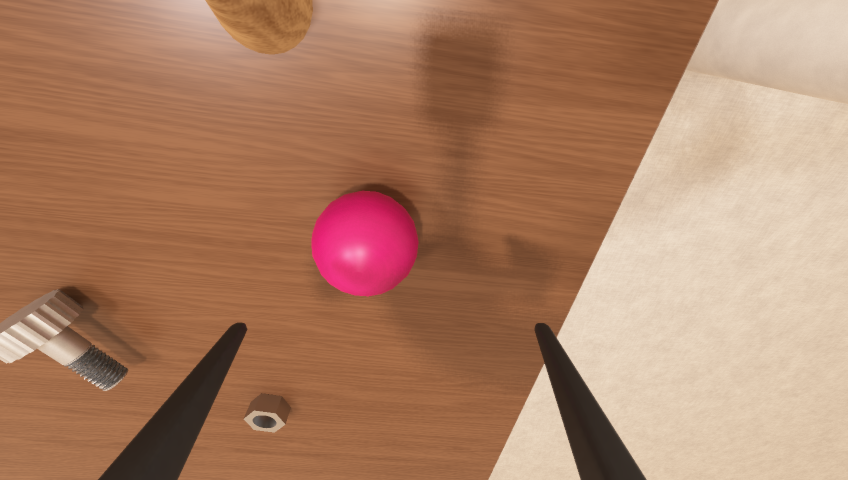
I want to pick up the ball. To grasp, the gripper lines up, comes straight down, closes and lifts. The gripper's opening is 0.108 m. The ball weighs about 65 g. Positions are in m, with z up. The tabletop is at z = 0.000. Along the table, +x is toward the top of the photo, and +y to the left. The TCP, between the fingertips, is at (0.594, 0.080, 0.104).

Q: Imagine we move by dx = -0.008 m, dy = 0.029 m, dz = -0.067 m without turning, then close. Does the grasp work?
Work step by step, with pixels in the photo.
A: Open fingertips: (248, 244) and (446, 245)
Their height above the table: 0.036 m
Way in: clear.
The fingers overlap it by 0.023 m from their tips.
Width at the pads: 0.056 m
Once gripped, the pads press on it about 15° from head-on.
Weight: about 65 g
Center of mass: (366, 243), 0.004 m horizontally from the middle of where it's gripped
The pads can hold that.
Answer: Yes

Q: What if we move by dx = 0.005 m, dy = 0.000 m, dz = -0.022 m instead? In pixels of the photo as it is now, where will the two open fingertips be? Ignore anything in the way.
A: (265, 278) and (522, 279)

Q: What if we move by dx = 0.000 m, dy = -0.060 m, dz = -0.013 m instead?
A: (409, 302) and (673, 302)
